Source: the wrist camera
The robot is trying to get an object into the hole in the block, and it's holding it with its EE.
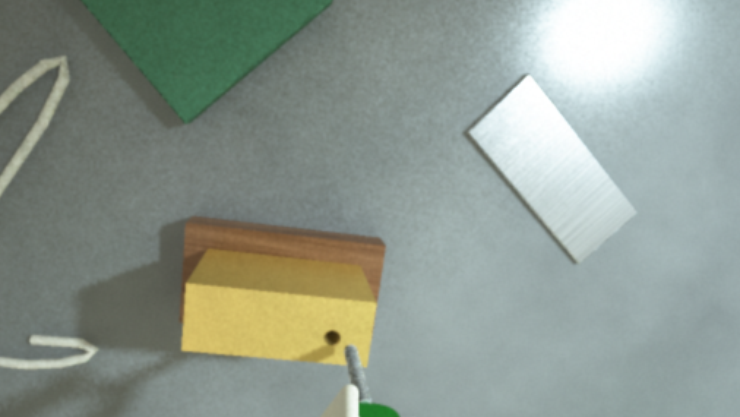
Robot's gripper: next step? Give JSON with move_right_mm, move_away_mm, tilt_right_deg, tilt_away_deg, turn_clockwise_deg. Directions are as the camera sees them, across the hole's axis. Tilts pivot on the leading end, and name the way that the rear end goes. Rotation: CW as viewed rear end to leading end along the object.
{"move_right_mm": -4.7, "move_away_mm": -2.0, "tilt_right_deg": 0, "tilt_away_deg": 0, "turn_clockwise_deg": 0}
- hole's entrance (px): (331, 338)
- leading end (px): (350, 350)
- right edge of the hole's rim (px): (339, 336)
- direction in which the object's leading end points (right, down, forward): [-0.09, -0.26, 0.96]
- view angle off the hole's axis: 21 deg
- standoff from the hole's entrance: 7.3 mm
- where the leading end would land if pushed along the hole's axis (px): (348, 341)
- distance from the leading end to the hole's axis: 5.1 mm
